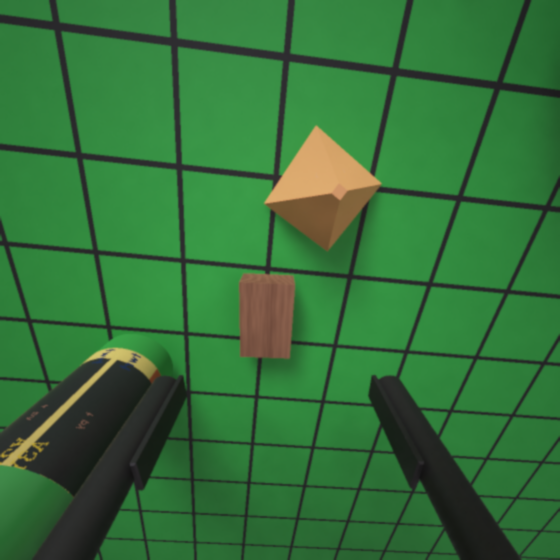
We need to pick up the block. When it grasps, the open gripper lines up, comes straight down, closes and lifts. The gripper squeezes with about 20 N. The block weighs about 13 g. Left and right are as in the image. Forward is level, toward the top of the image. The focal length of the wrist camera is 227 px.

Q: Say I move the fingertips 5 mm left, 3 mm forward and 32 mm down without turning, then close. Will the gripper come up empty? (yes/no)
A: yes

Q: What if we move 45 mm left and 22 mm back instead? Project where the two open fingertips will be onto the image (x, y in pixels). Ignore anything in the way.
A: (92, 425) and (263, 425)

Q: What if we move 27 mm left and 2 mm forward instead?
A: (119, 381) and (305, 381)
